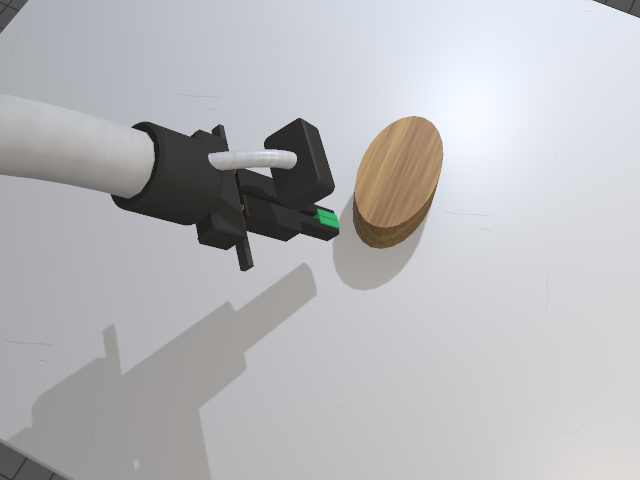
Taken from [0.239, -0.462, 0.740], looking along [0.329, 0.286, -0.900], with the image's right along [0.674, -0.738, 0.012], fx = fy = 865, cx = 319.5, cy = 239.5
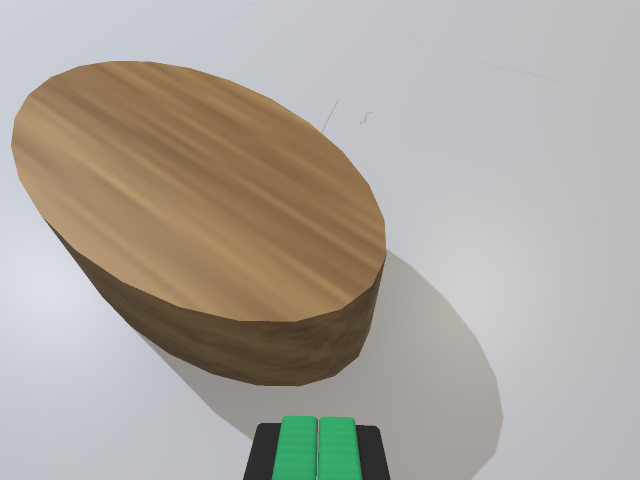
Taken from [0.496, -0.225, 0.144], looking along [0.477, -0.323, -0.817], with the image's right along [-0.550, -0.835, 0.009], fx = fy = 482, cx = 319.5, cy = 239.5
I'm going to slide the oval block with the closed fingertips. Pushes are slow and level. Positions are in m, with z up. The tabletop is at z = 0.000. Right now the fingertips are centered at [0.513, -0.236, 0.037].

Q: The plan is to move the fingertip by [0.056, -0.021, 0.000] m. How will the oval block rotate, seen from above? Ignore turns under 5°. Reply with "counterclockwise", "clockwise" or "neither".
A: counterclockwise
